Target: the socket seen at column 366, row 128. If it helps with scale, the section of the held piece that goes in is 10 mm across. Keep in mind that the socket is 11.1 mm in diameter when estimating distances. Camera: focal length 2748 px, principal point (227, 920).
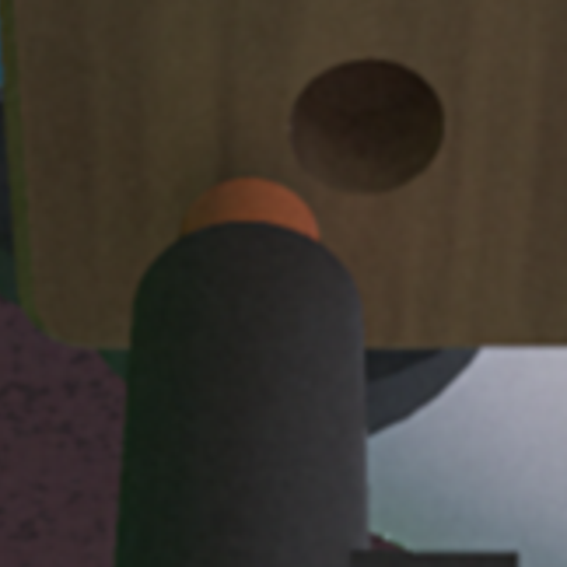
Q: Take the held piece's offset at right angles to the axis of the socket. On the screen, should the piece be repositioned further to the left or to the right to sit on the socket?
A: It should be repositioned further to the right.
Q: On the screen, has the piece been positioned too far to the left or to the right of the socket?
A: It has been positioned too far to the left.
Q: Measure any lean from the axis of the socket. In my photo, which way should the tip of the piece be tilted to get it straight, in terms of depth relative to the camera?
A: Toward the camera
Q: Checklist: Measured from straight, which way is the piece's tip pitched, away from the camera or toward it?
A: The tip is pitched 4° away from the camera.
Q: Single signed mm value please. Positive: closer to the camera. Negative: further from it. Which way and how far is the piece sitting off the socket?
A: -7
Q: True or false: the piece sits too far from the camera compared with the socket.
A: True
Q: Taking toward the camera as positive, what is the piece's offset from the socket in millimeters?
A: -7 mm
